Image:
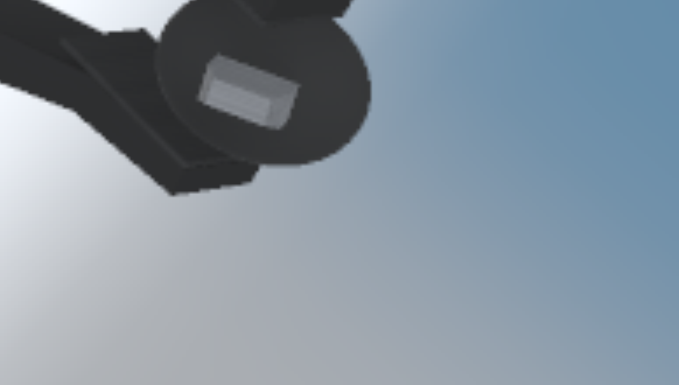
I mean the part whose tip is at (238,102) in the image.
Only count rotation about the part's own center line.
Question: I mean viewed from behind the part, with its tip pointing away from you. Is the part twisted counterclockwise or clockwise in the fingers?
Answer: clockwise
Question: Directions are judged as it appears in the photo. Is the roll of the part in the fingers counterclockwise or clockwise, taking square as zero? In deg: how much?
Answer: 11° counterclockwise
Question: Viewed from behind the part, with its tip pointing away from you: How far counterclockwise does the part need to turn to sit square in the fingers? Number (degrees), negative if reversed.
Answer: 11
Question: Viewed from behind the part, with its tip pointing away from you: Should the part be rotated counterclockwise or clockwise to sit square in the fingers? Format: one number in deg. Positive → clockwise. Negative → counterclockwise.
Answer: -11
